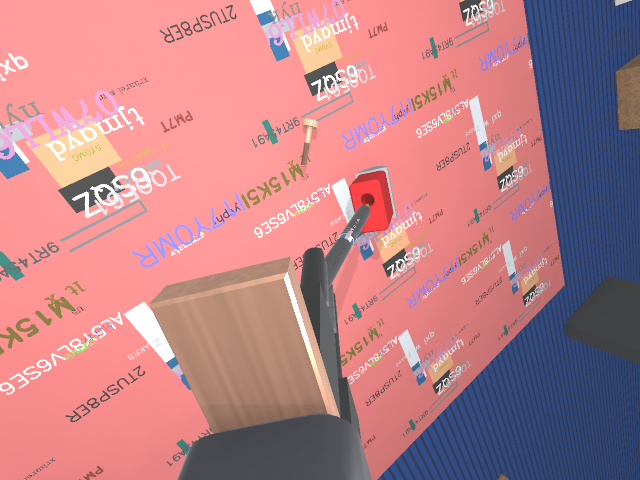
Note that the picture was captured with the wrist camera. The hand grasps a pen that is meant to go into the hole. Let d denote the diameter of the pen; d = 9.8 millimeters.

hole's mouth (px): [367, 200]
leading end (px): [368, 204]
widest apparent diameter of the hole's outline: 13 px
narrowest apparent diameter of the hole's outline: 13 px
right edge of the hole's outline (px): [373, 201]
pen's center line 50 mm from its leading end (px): [354, 227]
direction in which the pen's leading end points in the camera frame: [0.31, -0.40, 0.86]
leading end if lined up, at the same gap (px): [364, 204]
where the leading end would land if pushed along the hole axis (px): [370, 200]
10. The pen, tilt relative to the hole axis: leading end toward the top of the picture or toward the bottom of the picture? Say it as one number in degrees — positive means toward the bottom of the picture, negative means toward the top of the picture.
0.1
